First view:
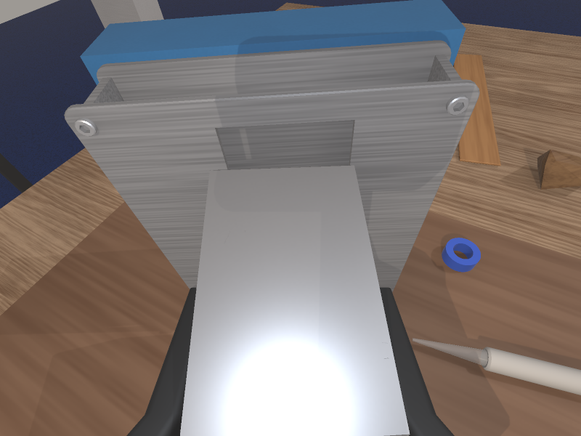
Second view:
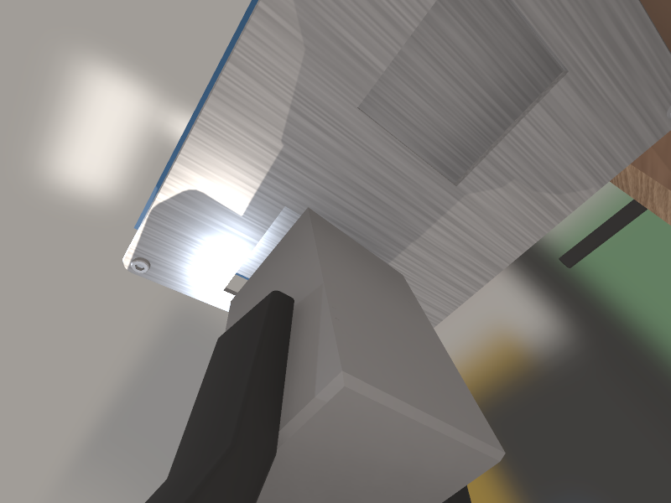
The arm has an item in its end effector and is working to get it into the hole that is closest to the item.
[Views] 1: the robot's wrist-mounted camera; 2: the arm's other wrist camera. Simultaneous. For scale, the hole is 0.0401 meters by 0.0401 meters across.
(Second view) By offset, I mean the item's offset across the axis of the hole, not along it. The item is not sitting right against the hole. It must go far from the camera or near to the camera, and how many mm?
Far from the camera, by 2.7 mm.
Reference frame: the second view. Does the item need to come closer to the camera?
No.
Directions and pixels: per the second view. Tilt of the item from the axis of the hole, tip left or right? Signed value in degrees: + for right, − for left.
-2
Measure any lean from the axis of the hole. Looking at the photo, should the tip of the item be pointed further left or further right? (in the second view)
It should be pointed further right.
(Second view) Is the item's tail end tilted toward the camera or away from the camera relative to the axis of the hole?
toward
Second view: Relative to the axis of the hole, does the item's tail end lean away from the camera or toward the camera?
toward
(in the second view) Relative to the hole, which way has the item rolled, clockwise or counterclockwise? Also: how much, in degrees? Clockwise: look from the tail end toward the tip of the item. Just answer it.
clockwise, 4°
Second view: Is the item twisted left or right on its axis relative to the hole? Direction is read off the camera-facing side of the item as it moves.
right
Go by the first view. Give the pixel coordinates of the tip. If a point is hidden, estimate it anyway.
(283, 204)
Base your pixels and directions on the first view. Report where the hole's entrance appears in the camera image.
(289, 175)
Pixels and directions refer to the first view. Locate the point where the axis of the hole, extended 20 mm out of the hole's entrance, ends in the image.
(288, 222)
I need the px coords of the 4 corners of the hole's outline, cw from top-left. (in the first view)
(214, 127), (355, 119), (345, 210), (241, 214)
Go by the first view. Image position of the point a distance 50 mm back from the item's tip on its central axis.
(291, 371)
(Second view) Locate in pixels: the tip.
(318, 285)
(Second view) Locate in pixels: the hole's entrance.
(302, 276)
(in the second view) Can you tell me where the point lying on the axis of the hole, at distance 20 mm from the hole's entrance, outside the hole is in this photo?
(304, 318)
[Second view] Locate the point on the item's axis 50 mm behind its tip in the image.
(342, 420)
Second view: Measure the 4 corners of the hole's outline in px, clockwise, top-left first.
(285, 206), (382, 262), (316, 330), (223, 290)
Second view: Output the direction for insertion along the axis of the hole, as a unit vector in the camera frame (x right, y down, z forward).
[-0.11, -0.58, 0.81]
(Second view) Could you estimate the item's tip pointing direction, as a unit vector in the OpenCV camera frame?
[-0.14, -0.48, 0.87]
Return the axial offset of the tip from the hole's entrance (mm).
8.6 mm
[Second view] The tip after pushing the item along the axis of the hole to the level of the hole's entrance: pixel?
(316, 269)
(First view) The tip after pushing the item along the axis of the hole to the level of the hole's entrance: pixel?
(283, 186)
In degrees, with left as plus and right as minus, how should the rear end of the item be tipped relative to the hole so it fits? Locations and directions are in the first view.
+3°
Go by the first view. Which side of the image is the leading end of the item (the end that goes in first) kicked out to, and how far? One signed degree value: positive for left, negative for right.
3°
